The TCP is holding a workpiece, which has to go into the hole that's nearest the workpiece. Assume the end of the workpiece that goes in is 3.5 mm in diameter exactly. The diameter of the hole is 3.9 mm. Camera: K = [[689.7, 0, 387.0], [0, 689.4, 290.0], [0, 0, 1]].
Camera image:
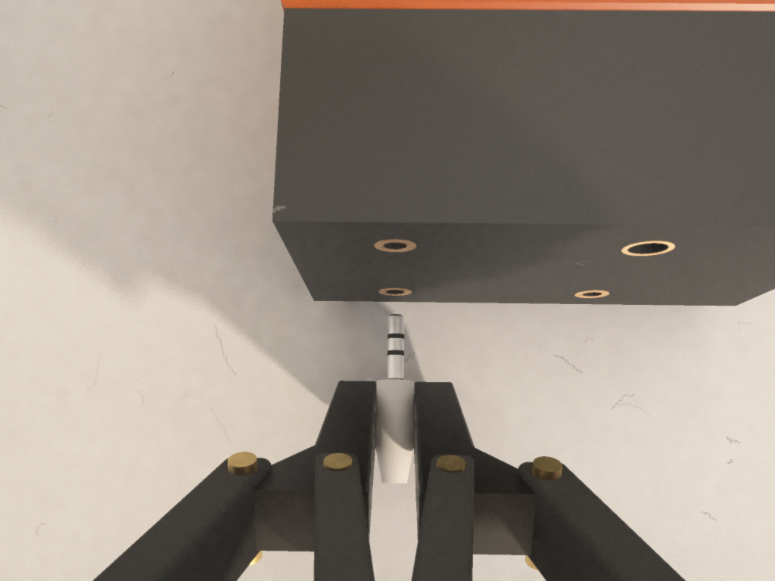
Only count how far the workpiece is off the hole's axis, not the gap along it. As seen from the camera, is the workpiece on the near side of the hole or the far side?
far

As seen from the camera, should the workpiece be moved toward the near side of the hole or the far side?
near
